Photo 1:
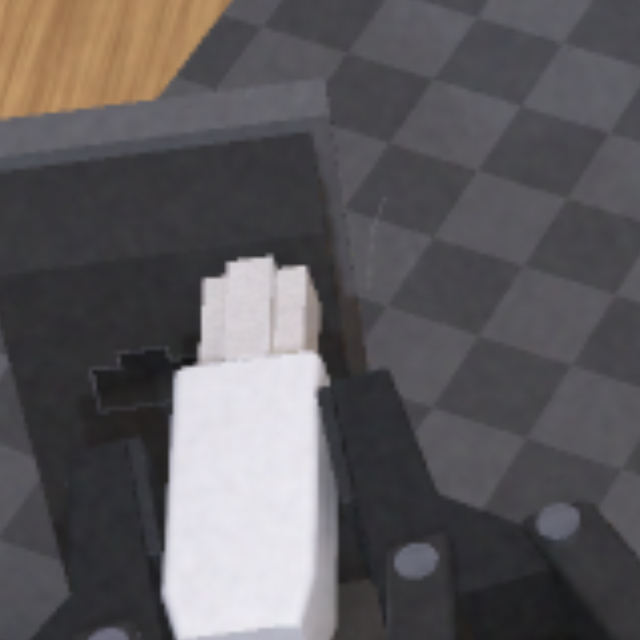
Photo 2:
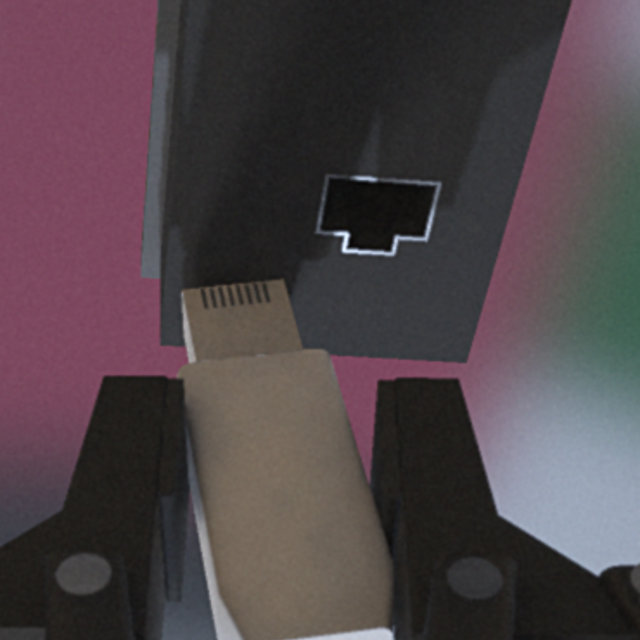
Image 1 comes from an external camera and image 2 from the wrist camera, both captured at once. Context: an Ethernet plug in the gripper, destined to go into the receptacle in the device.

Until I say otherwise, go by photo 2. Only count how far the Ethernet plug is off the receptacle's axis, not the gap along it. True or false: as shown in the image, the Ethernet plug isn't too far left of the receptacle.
False
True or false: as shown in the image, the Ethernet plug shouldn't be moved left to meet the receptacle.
True
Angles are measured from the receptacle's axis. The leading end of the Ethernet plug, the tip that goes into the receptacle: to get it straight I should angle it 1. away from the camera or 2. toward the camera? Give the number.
1
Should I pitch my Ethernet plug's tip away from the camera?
Yes.
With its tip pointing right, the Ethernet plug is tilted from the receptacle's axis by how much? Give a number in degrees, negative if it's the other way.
-6
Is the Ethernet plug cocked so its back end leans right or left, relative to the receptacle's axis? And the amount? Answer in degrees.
6° right
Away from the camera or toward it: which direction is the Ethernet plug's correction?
Toward the camera.
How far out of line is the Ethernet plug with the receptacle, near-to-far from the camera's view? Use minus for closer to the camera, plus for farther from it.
+10.1 mm
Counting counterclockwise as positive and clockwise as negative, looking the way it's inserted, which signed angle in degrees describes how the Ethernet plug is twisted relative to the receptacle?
7°
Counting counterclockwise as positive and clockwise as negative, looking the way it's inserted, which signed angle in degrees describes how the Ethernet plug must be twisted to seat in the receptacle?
-7°
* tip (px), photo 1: (262, 290)
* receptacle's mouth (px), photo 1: (149, 383)
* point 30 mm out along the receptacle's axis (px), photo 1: (168, 586)
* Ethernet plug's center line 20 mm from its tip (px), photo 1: (256, 425)
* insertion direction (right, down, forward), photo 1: [-0.20, -0.76, 0.62]
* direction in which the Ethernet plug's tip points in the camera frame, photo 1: [-0.09, -0.77, 0.63]
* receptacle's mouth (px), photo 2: (377, 208)
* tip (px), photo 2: (232, 306)
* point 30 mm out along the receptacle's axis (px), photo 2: (412, 390)
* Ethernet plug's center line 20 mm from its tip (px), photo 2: (261, 425)
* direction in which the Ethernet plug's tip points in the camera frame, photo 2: [-0.15, -0.73, 0.67]
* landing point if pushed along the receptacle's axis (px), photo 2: (232, 302)
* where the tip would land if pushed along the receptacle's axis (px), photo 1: (261, 284)
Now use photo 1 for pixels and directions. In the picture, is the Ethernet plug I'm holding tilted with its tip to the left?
No
